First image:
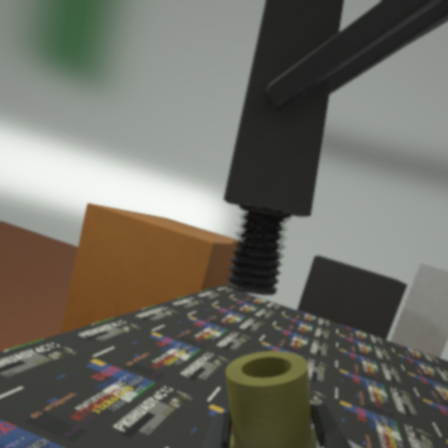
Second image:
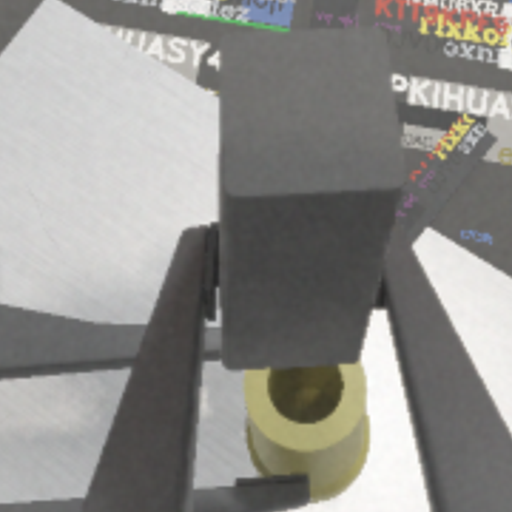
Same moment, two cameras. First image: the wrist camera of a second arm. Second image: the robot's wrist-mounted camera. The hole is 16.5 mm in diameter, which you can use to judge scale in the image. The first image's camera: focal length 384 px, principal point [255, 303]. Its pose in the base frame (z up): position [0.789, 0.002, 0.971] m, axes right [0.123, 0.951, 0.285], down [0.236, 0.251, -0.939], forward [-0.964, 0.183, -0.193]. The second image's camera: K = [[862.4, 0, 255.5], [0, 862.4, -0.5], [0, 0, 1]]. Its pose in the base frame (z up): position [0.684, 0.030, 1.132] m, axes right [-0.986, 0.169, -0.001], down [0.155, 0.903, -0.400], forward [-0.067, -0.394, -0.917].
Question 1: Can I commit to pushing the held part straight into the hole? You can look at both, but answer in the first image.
No. Tilt the held part's back end 16° left and 2° to the near side, pivoting on its leading end. Shift the held part 3 mm right and 3 mm to the far side. Then slide it straight in.
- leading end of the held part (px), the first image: [251, 289]
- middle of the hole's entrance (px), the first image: [266, 366]
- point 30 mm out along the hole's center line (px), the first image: [258, 276]
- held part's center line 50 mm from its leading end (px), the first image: [283, 111]
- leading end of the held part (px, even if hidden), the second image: [284, 318]
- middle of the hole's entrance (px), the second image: [305, 384]
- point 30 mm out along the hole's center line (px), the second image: [301, 322]
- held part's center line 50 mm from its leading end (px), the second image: [291, 257]
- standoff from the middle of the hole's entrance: 27 mm
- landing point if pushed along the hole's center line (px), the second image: [289, 373]
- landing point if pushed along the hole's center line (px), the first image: [259, 371]
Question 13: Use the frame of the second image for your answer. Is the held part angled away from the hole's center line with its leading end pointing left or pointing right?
left
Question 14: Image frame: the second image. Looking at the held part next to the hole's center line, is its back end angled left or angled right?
right
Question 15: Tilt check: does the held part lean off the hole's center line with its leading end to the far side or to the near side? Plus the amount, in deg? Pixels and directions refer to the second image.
far side, 16°
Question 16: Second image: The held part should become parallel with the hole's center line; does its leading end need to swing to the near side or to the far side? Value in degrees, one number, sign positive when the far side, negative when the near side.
-16
